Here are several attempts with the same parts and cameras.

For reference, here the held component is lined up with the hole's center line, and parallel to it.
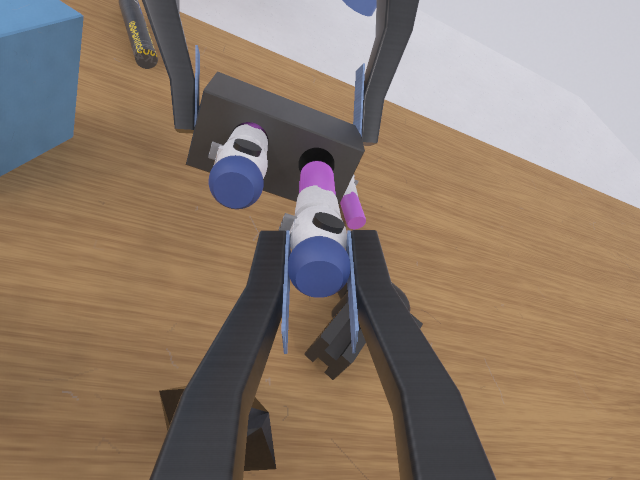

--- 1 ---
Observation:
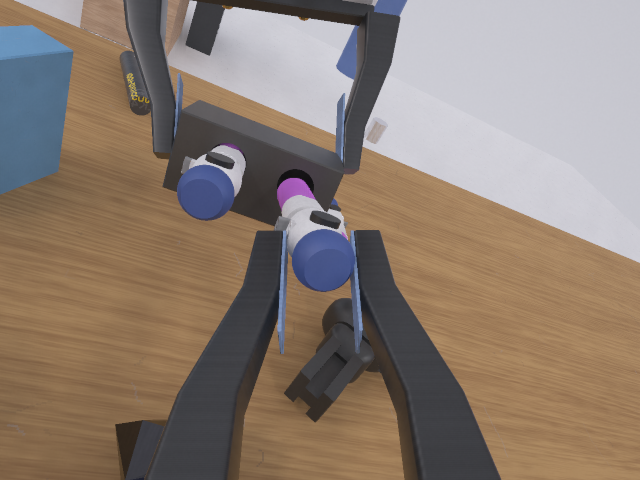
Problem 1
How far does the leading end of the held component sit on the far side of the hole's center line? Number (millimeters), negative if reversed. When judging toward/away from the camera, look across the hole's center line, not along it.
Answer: 1.4

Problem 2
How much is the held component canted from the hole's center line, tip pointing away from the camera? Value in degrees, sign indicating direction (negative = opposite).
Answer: 2
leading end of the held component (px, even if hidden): (293, 193)
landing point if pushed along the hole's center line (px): (293, 190)
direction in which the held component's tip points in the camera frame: [-0.20, -0.43, 0.88]
